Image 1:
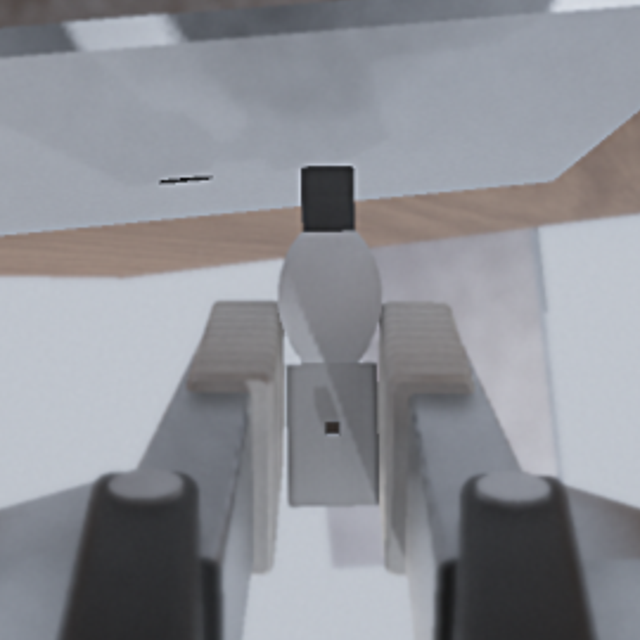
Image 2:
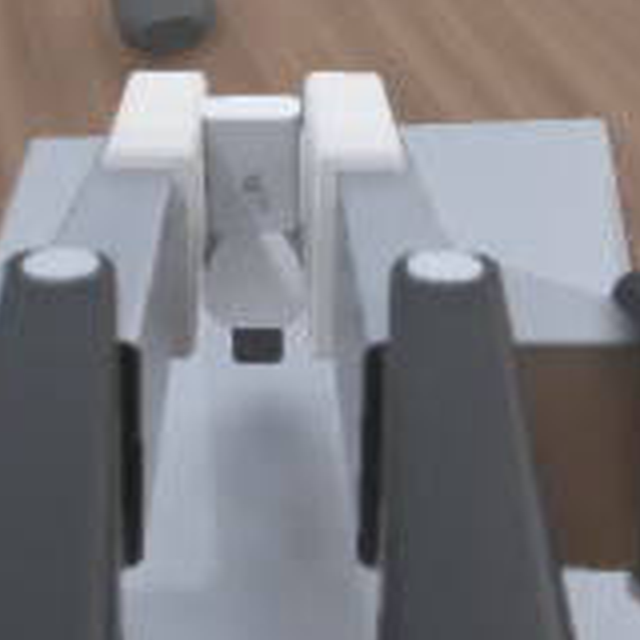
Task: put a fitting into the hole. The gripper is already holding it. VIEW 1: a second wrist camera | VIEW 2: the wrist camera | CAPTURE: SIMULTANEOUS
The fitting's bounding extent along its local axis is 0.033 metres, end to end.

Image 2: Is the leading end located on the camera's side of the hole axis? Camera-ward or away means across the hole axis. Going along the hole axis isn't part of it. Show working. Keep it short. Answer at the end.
Image 2: leading end at (257, 358), hole at (397, 257)
Image 1: leading end at (327, 167), hole at (185, 179)
Let g be the gap along the axis, d the offset away from image 2's camera, and s the offset to the right in image 2
s ≈ -16.3 mm
In image 2 it looks -9.3 mm out along the axis: 0.71 g + 0.7 d + 0.05 s = -9.3
In image 1 it looks 0.1 mm out along the axis: 0.98 g + 0.2 d + 0.03 s = 0.1
Solving: g = 3.9 mm, d = -16.1 mm
Answer: Yes

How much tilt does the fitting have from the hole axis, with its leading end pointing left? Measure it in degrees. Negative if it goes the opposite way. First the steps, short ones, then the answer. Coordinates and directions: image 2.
Leading end at (257, 358)
30 mm back along its center line: (251, 134)
If it were straight, that would be at (219, 134)
The difference has a component of 31.8 px right
At about 11.08 px/mm, that's 31.8 / 11.08 = 2.9 mm
Its back end leans asin(2.9 / 30) = 6° that way, so its leading end points left
Answer: +6

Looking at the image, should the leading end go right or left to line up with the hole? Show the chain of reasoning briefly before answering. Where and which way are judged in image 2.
Leading end at (257, 358), hole at (397, 257)
Gap along the axis ≈ 3.8 mm
Pushed straight in, it lands at (261, 382)
Its miss has a component of 148.9 px left
Scale that way ≈ 9.15 px/mm
Offset = 148.9 / 9.15 = 16.3 mm
Answer: Right
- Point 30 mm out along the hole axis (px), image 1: (214, 449)
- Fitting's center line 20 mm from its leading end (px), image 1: (331, 370)
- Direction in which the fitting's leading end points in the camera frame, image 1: [-0.02, -0.99, 0.10]
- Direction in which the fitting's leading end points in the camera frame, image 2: [0.01, 0.80, 0.61]
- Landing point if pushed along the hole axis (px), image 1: (323, 130)

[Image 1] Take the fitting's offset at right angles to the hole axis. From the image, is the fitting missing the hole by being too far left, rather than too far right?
No

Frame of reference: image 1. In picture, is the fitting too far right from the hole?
Yes

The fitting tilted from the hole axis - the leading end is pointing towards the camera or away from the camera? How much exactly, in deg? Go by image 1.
0 degrees
